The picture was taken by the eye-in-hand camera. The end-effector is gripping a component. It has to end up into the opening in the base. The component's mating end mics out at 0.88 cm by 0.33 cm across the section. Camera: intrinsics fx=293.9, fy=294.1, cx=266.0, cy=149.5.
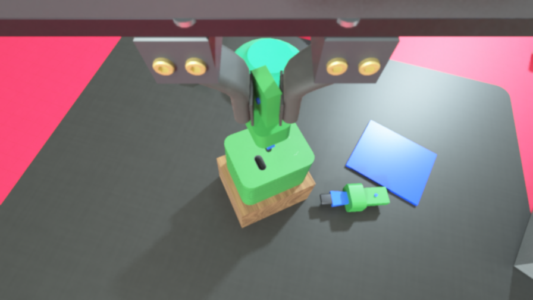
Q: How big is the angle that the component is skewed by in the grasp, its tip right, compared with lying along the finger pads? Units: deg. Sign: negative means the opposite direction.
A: 0
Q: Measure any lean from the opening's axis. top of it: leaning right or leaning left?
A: left
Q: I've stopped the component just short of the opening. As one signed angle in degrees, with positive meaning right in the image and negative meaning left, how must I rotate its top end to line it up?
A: 4°
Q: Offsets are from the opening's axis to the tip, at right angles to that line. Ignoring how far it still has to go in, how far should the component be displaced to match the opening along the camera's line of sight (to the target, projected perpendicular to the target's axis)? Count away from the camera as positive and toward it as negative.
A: +3.1 mm
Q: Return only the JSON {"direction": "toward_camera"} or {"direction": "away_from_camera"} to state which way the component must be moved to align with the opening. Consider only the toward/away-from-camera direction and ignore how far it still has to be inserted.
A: {"direction": "away_from_camera"}
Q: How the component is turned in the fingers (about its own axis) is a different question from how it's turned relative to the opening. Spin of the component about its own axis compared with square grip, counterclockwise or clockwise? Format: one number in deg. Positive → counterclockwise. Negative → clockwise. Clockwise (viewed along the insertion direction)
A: 25
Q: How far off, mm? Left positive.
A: -2.1 mm
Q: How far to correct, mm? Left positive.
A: 2.1 mm
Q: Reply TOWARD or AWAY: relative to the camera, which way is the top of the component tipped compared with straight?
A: TOWARD
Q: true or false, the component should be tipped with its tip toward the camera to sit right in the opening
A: true
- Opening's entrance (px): (260, 162)
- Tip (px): (266, 145)
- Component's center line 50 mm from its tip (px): (266, 87)
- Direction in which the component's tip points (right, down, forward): [0.00, 0.39, 0.92]
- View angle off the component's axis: 24°
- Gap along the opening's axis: 28.3 mm
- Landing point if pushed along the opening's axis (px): (262, 167)
